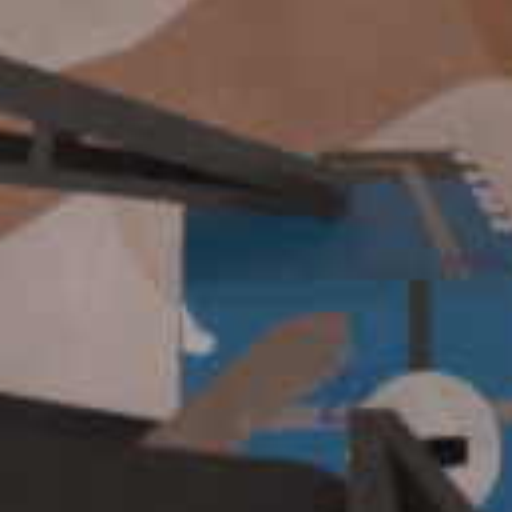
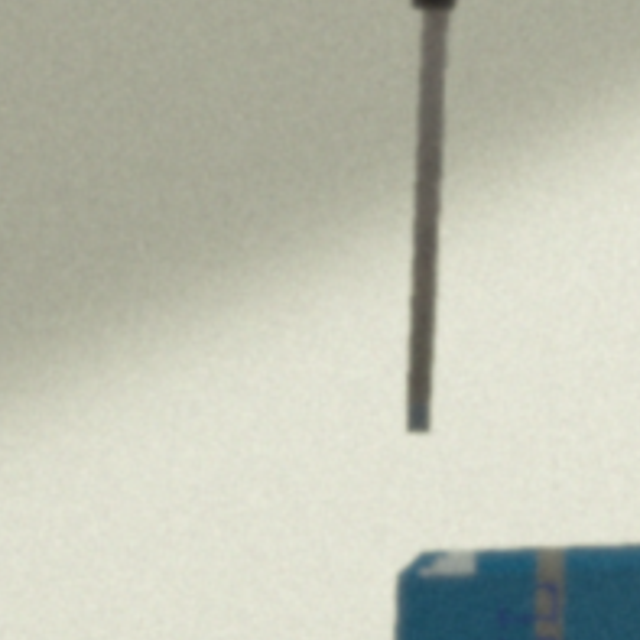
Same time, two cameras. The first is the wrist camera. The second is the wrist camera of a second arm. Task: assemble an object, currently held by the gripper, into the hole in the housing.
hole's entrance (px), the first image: (423,452)
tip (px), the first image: (333,324)
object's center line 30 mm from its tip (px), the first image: (192,456)
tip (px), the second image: (418,429)
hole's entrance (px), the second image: (580,545)
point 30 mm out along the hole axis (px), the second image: (585,177)
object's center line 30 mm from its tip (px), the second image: (435,36)
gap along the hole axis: 9 mm
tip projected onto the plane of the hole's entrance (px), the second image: (414,550)
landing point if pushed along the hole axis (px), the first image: (326,295)

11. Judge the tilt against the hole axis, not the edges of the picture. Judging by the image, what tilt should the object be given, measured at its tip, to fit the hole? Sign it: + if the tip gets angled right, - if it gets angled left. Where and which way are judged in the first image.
-21°

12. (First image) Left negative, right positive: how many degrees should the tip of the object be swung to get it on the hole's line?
-21°

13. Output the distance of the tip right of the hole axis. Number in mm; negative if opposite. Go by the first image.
-4

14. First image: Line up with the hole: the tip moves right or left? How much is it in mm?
right, 4 mm

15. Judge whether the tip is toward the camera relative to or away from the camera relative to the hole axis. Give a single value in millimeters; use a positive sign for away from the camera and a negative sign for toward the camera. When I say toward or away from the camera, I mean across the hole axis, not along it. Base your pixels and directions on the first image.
-15

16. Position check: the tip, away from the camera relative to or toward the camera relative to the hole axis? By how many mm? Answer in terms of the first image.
toward, 15 mm
